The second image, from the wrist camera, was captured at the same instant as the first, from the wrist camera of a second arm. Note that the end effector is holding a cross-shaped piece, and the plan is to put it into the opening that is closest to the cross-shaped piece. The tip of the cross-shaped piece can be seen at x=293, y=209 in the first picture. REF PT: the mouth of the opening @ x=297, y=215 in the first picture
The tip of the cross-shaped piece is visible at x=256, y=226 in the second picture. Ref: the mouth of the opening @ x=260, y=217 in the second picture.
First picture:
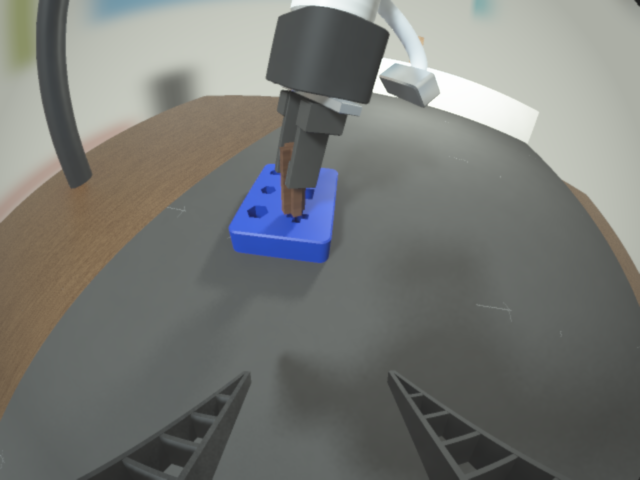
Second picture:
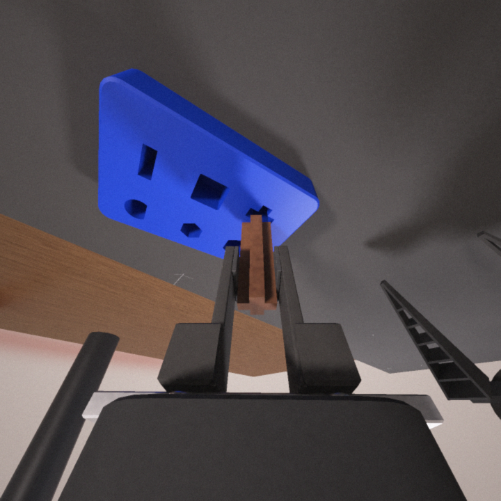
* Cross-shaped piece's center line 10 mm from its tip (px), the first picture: x=293, y=199
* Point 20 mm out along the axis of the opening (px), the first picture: x=297, y=195
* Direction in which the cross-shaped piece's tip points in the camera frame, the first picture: [-0.06, 0.72, 0.70]
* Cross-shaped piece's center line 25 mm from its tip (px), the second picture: x=256, y=256
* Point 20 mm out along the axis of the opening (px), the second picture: x=260, y=239
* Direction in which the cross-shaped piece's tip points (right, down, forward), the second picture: [0.01, -0.75, 0.66]
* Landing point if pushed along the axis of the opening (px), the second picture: x=256, y=220
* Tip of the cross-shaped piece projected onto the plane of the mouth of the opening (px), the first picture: x=293, y=214

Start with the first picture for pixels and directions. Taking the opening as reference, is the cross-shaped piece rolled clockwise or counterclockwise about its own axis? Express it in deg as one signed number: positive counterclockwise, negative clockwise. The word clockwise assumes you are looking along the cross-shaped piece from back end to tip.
32.2

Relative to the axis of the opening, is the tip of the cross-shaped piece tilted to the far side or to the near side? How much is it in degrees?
0.0°

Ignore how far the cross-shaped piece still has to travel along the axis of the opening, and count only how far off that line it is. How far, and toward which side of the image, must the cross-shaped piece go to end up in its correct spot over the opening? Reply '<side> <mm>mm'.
right 3.5mm

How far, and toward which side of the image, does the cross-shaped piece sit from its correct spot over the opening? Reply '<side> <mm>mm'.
left 3.5mm

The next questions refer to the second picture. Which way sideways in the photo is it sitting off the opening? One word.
left

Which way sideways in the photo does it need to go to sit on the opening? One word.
right

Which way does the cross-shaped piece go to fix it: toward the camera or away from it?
Toward the camera, 2.8 mm.
